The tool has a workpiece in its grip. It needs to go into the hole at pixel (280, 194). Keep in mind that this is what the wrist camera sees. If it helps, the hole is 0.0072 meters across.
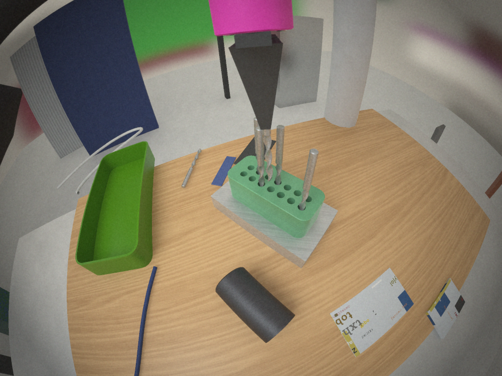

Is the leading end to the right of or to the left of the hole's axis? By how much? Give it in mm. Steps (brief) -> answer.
Leading end at [269, 179], hole at [280, 194]
Gap along the axis ≈ 16.3 mm
Pushed straight in, it lands at [269, 191]
Its miss has a component of 11.4 px left
Scale that way ≈ 1.11 px/mm
Offset = 11.4 / 1.11 = 10.3 mm
Final answer: Left, 10.3 mm
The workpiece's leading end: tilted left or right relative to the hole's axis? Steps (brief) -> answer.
Leading end at [269, 179]
30 mm back along its center line: [268, 150]
If it were straight, that would be at [270, 151]
The difference has a component of 2.2 px left
At about 1.36 px/mm, that's 2.2 / 1.36 = 1.6 mm
Its top leans asin(1.6 / 30) = 3° that way, so its leading end points right
Final answer: Right
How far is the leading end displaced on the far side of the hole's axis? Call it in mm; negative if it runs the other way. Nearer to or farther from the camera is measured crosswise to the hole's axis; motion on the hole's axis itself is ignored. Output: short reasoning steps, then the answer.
Leading end at [269, 179], hole at [280, 194]
Gap along the axis ≈ 16.3 mm
Pushed straight in, it lands at [269, 191]
Its miss has a component of 2.7 px to the far side
Scale that way ≈ 0.86 px/mm
Offset = 2.7 / 0.86 = 3.1 mm
Final answer: 3.1
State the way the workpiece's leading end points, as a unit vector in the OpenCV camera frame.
[0.11, 0.67, 0.74]
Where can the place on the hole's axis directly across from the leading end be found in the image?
[281, 182]
